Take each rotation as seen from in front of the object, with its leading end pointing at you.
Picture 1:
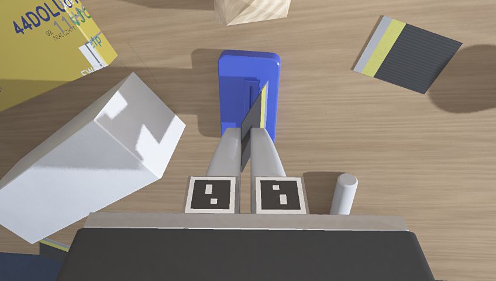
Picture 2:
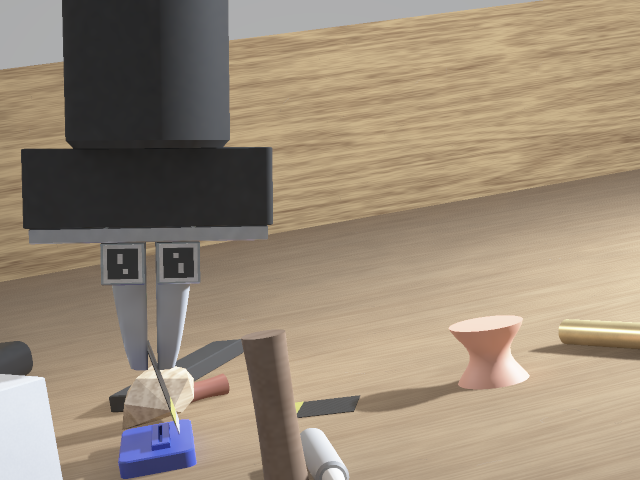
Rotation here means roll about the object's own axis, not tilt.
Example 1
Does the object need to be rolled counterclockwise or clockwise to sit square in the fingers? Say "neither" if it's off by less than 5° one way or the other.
neither
